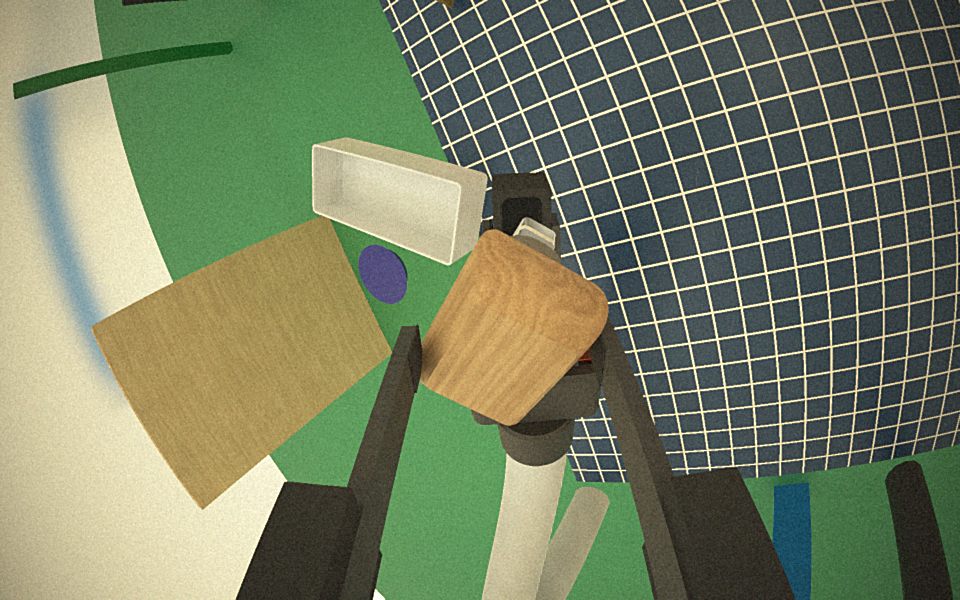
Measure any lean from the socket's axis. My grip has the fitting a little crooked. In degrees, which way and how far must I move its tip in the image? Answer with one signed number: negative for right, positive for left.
10°

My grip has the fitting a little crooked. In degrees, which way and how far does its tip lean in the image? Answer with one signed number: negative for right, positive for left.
-10°

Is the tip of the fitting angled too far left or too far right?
Too far right

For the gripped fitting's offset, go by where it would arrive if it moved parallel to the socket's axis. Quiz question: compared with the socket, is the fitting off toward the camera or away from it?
Toward it

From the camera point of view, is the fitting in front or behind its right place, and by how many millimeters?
In front, 3.3 mm

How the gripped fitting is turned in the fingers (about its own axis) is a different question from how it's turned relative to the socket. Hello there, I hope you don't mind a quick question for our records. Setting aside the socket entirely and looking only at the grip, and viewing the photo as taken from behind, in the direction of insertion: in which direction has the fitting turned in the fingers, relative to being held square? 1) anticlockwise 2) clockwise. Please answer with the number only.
2

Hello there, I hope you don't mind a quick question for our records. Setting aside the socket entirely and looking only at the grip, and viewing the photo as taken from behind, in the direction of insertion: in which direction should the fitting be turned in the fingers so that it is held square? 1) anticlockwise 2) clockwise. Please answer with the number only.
1

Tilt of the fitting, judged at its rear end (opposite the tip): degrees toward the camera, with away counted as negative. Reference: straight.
2°

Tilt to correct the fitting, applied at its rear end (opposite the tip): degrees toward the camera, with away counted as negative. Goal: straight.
-2°

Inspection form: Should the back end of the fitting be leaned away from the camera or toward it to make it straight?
The back end should be leaned 2° away from the camera.

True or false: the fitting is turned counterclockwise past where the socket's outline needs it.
False
